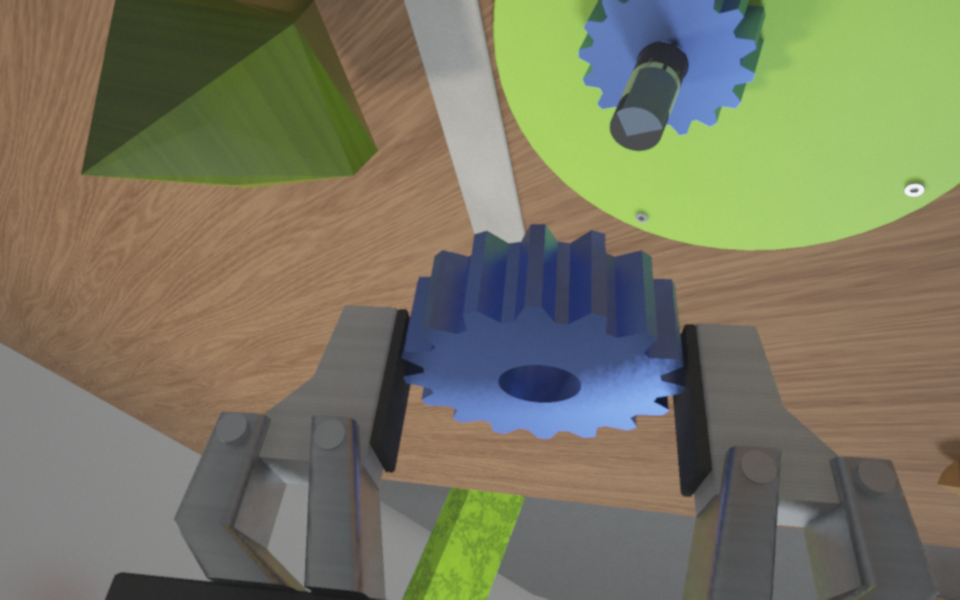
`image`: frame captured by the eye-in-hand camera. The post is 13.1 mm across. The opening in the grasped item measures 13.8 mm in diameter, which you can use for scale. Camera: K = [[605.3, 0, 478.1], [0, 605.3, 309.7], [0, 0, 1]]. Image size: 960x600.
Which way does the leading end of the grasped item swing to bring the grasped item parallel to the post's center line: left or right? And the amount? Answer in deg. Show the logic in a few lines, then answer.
Leading end at [543, 310]
10 mm back along its center line: [540, 359]
If it were straight, that would be at [523, 357]
The difference has a component of 17.0 px right
At about 5.91 px/mm, that's 17.0 / 5.91 = 2.9 mm
Its tail end leans asin(2.9 / 10) = 17° that way, so its leading end points left
Answer: 17° right
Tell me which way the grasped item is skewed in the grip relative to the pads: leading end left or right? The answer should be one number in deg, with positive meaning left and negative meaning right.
0
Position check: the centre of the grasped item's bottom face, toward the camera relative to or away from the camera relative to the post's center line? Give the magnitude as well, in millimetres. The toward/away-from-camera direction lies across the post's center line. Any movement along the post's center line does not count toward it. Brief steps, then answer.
Leading end at [543, 310], post at [635, 130]
Gap along the axis ≈ 64.1 mm
Pushed straight on, it lands at [637, 90]
Its miss has a component of 38.2 px toward the camera
Scale that way ≈ 3.51 px/mm
Offset = 38.2 / 3.51 = 10.9 mm
Answer: 10.9 mm toward
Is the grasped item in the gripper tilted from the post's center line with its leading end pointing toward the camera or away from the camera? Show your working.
If it were straight, the grasped item would be seen about 59° from end-on
It's seen about 56° from end-on
Its tail end leans 59 - 56 = 3° toward the camera, so its leading end points away from the camera
Answer: away
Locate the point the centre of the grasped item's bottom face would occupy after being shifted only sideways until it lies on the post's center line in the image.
[547, 344]
